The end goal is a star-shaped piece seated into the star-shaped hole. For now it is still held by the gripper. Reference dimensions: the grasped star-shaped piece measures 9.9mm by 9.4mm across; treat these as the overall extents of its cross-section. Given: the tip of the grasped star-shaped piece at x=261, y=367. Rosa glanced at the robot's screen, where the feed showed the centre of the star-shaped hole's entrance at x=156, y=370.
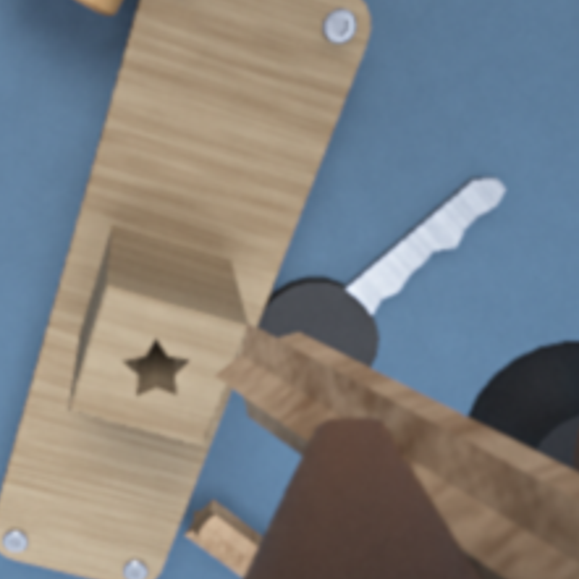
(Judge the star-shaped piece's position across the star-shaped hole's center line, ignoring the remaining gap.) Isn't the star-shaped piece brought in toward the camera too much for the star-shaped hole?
Yes

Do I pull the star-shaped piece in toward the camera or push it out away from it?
Push it out away from the camera, 19.6 mm.

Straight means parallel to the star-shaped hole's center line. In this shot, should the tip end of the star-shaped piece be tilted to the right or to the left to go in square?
It should be tilted to the right.

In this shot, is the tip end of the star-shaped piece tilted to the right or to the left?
It's tilted to the left.

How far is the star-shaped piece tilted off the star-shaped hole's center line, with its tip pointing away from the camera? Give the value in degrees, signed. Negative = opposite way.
4

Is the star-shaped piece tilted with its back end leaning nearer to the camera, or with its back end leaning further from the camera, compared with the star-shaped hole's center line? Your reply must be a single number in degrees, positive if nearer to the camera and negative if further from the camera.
4

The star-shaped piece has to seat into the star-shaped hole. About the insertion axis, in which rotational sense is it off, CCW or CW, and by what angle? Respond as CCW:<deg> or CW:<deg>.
CCW:19

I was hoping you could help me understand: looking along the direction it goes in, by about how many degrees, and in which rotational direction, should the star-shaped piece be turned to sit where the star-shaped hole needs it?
19° clockwise

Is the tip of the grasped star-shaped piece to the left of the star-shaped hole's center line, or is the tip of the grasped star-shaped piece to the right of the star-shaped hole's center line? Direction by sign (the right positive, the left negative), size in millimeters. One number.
12.6

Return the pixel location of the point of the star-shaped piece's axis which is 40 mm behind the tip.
x=556, y=548

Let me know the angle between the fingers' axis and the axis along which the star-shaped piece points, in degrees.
21°

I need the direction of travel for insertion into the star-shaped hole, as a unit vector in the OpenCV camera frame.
[0.00, -0.46, 0.89]

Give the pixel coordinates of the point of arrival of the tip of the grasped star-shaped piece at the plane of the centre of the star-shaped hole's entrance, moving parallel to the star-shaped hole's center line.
x=225, y=234
